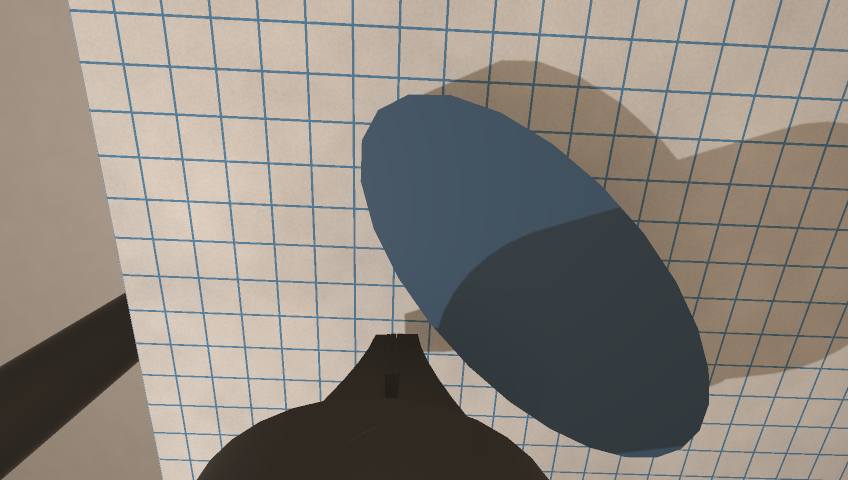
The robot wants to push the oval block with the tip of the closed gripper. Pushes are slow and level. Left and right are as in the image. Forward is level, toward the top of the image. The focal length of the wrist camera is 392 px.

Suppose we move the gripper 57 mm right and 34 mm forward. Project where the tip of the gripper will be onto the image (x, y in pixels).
(552, 271)

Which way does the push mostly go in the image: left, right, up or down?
right

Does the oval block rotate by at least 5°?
No.
